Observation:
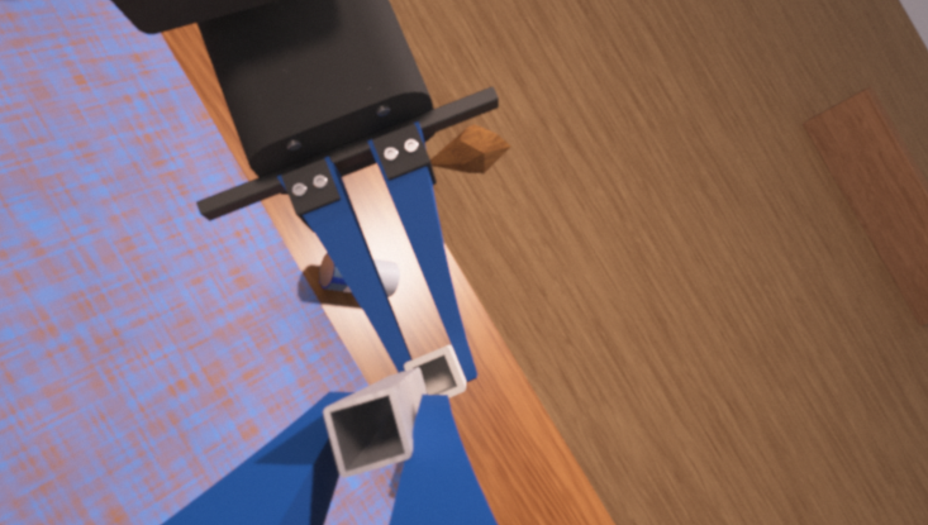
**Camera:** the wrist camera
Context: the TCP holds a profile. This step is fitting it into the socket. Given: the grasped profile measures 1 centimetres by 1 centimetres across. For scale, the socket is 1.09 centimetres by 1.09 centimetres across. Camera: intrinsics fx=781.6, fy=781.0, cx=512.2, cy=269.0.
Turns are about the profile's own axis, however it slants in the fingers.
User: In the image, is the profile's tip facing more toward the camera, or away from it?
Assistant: Away

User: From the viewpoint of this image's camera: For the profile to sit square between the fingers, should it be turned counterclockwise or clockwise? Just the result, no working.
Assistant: Clockwise
